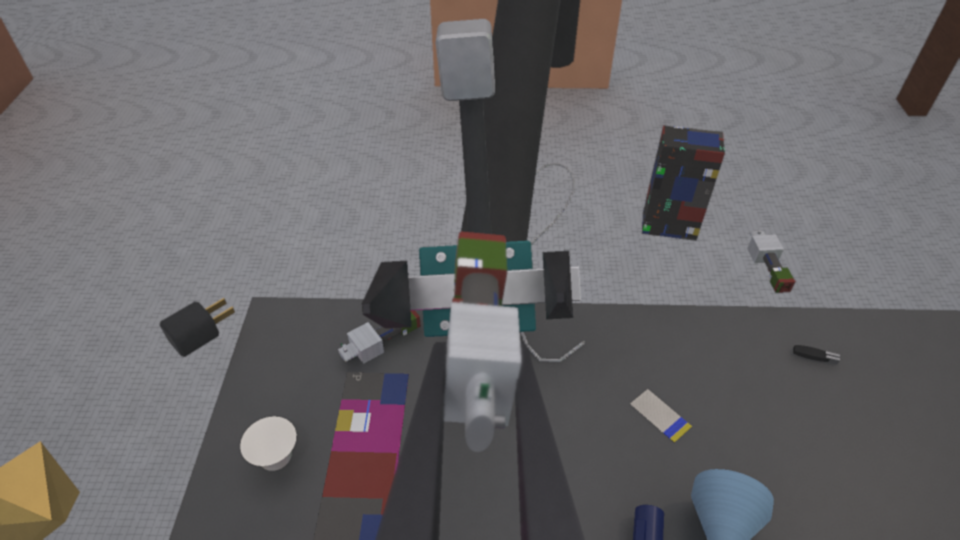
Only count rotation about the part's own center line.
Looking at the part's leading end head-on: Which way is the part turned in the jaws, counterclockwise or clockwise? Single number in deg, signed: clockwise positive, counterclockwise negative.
-6
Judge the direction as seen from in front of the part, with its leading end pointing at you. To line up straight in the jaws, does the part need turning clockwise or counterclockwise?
clockwise
